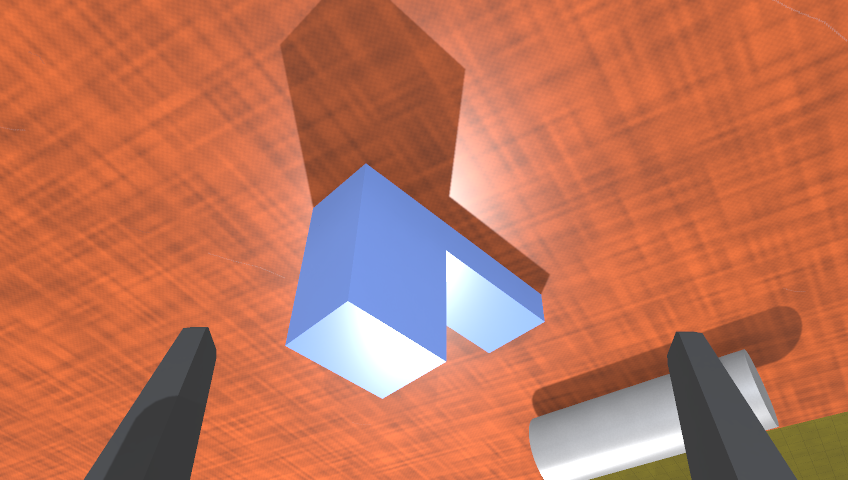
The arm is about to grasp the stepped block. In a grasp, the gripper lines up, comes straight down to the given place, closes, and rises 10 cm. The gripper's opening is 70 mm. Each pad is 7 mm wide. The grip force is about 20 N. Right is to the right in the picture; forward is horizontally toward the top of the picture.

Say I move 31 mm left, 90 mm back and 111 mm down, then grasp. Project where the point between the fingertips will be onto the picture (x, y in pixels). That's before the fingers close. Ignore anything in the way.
(350, 246)

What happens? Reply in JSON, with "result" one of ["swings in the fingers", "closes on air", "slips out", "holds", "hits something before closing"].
{"result": "slips out"}
